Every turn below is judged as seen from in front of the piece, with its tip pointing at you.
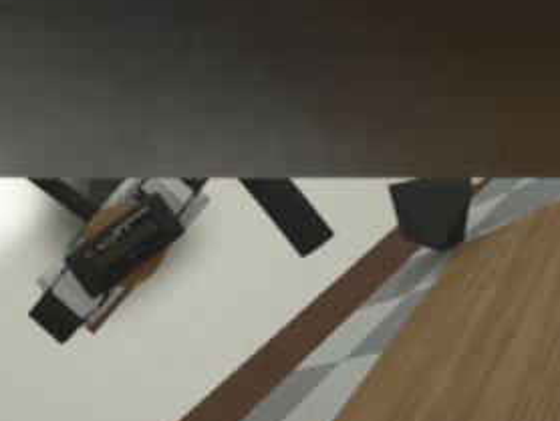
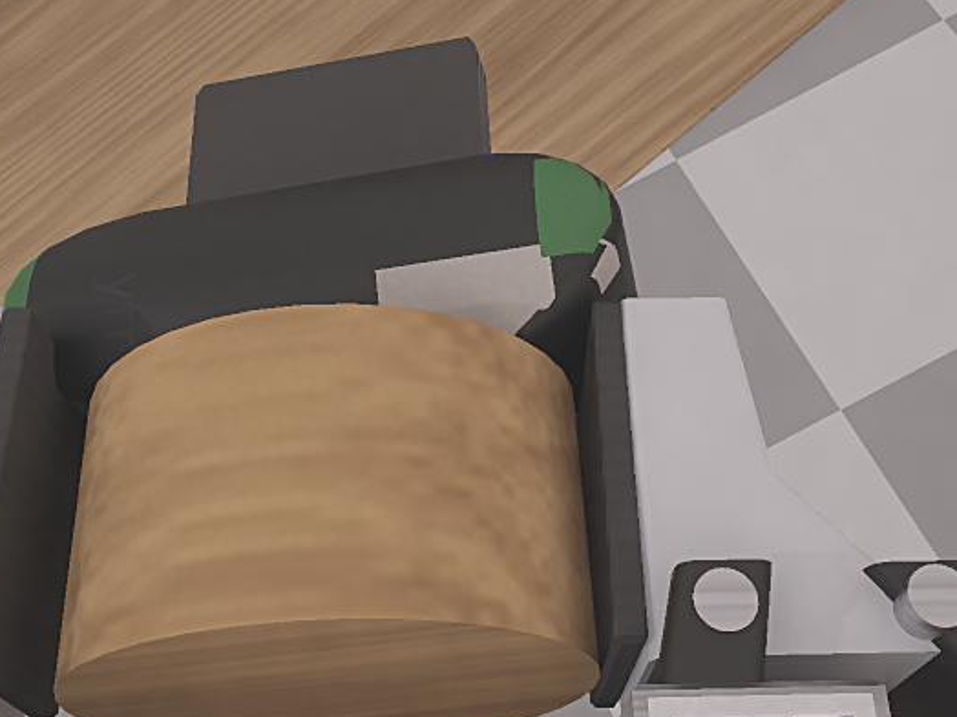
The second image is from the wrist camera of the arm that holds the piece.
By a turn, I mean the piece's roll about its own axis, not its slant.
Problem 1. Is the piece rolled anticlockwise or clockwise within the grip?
Clockwise
